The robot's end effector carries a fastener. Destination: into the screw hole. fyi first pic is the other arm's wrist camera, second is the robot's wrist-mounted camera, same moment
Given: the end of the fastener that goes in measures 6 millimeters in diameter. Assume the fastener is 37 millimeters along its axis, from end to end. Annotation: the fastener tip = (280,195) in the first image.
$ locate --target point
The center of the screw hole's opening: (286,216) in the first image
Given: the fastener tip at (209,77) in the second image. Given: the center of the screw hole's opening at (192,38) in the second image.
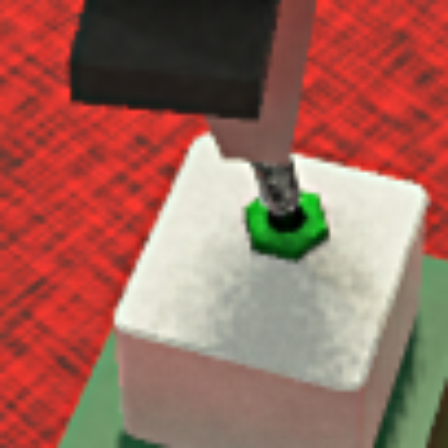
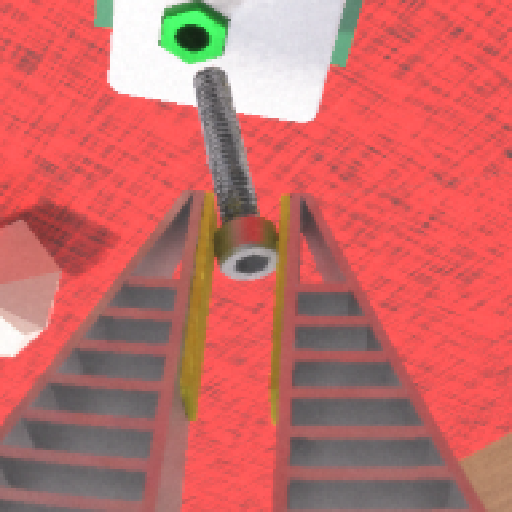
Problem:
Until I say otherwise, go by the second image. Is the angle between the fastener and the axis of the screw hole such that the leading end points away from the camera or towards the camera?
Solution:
Towards
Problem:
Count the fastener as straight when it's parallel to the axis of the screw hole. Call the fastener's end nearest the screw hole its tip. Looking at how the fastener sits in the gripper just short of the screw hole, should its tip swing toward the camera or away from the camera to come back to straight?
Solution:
Its tip should swing 2° away from the camera.
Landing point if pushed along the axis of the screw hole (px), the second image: (215,40)
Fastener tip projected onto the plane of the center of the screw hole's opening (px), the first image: (280,237)
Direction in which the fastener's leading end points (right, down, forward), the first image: [0.10, 0.53, 0.84]
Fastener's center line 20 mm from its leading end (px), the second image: (230,171)
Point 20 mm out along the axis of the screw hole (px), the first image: (286,128)
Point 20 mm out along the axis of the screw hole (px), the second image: (177,118)
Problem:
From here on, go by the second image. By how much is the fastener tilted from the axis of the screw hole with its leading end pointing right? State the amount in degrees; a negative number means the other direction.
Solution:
-15
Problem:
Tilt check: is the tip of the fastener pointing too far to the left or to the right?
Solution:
left
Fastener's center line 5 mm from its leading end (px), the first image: (276,180)
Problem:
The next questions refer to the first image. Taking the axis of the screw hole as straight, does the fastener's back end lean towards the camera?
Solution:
Yes
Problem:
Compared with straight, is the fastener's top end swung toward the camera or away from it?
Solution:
The top end is swung toward the camera.
